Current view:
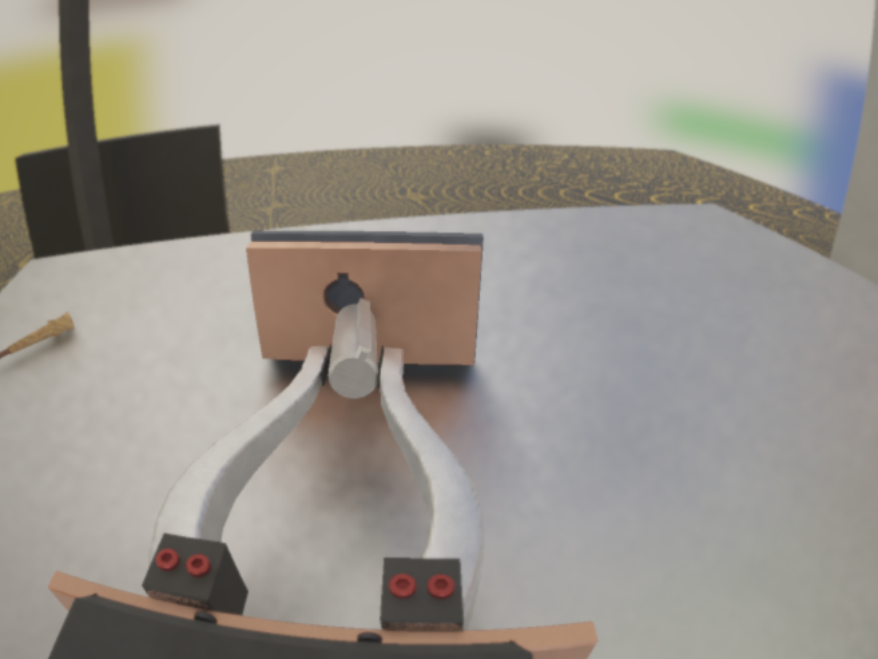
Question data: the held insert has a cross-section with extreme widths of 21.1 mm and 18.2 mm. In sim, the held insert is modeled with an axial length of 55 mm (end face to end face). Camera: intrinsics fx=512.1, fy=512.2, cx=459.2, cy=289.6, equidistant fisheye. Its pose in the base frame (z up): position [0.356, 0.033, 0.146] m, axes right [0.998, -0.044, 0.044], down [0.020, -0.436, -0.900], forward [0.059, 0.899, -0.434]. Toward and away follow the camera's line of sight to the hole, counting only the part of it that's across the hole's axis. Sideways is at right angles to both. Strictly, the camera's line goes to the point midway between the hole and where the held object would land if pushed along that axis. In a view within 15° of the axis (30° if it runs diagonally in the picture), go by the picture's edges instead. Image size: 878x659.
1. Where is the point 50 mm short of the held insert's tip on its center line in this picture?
(353, 371)
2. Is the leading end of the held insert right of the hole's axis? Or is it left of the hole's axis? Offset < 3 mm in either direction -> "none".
right
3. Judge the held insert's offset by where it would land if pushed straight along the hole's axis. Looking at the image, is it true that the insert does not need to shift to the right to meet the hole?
Yes
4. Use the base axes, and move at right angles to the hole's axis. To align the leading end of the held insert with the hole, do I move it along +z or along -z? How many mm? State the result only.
+z, 10.9 mm
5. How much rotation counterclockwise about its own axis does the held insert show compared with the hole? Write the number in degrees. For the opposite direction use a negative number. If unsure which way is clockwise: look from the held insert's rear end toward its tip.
-24
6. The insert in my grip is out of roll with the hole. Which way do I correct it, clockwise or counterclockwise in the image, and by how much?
Counterclockwise, by 24°.
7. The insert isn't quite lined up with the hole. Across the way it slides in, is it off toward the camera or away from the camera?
away
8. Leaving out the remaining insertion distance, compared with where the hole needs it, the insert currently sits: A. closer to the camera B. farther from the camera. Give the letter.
B
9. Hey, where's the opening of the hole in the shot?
(343, 298)
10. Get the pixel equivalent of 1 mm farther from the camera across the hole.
1.9
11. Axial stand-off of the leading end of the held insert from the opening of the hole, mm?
2.2 mm
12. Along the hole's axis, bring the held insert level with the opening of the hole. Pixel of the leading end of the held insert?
(356, 319)
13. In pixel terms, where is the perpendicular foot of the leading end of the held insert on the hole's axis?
(343, 300)
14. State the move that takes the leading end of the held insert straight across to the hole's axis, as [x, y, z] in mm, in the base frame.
[-5.2, 0.0, 10.9]
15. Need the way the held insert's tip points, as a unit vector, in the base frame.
[-0.12, 0.98, -0.15]
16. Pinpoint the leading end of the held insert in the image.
(355, 322)
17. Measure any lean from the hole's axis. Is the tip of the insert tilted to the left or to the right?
The tip is tilted to the left.
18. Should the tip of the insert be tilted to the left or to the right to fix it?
The tip should be tilted to the right.
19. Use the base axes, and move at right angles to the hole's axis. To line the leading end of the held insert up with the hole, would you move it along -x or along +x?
-x
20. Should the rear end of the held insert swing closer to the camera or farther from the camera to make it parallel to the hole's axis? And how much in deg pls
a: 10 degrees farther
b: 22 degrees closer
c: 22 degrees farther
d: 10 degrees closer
a
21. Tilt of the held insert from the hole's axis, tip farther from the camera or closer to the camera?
farther
